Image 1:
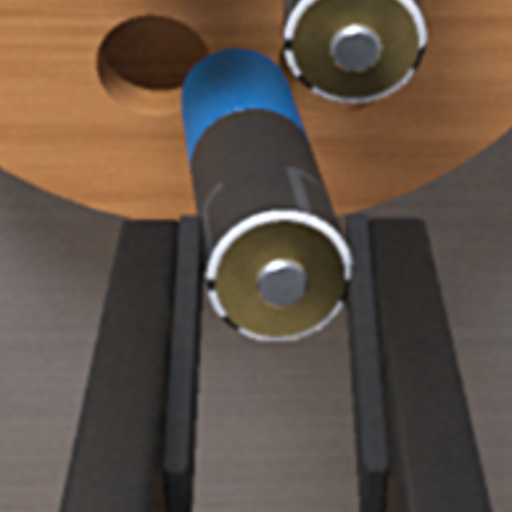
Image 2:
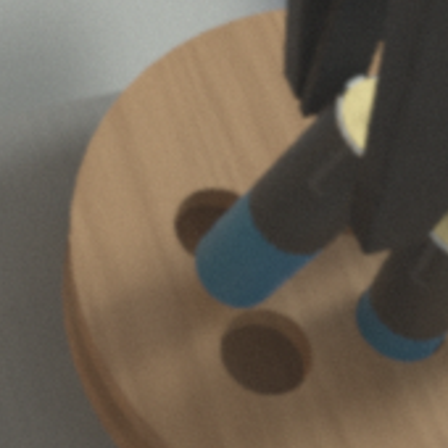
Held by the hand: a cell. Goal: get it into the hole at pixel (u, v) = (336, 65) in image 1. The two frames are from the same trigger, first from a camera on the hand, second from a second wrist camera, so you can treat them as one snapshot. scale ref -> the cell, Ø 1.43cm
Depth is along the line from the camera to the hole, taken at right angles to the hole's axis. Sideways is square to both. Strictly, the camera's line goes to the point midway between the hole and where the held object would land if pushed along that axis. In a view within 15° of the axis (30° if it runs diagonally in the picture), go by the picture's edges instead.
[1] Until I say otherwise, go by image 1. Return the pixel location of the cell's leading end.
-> (235,100)
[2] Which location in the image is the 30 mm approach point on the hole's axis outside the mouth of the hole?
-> (346,202)
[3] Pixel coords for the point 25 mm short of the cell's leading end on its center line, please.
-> (255,177)
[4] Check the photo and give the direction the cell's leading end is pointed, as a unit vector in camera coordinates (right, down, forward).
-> [-0.14, -0.46, 0.87]
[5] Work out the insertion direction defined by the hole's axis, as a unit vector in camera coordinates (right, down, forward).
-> [-0.03, -0.64, 0.77]
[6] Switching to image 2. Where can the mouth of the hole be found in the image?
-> (266,351)
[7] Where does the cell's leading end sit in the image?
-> (234,268)
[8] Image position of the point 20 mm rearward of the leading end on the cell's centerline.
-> (287,217)
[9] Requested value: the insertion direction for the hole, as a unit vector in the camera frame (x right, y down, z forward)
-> [-0.04, 0.50, 0.86]
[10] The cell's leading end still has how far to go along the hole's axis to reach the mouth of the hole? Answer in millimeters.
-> 5.4 mm
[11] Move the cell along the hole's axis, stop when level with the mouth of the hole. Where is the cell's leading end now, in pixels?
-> (228,283)
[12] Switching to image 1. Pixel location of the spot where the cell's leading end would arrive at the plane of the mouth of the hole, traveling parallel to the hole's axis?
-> (236,78)
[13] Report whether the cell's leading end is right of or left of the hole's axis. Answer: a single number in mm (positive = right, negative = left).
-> -13.2
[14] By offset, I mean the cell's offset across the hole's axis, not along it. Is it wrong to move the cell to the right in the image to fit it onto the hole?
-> No
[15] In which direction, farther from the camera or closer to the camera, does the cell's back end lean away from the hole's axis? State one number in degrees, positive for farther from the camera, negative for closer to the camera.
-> -12
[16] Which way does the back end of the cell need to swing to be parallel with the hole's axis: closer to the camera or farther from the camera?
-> Farther
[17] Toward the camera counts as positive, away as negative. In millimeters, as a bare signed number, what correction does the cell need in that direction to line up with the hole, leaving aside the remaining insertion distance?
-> 1.6
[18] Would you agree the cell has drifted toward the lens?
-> No
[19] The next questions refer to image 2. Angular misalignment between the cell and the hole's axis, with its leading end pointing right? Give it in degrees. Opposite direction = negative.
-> -13
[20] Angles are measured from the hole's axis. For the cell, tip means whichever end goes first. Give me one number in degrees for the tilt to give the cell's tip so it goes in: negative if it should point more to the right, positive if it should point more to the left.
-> -13°
